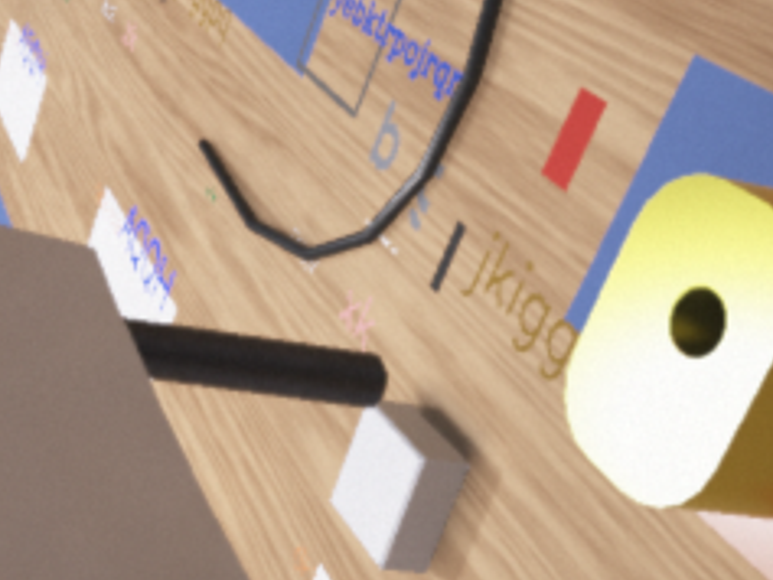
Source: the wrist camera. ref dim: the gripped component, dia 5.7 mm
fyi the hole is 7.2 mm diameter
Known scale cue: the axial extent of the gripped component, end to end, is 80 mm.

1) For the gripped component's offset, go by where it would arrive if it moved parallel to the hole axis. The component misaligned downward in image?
Yes

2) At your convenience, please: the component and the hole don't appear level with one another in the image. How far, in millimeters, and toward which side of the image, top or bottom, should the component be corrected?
Toward the top, 11 mm

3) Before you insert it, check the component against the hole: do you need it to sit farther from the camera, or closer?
Closer

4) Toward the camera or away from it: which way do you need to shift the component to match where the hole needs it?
Toward
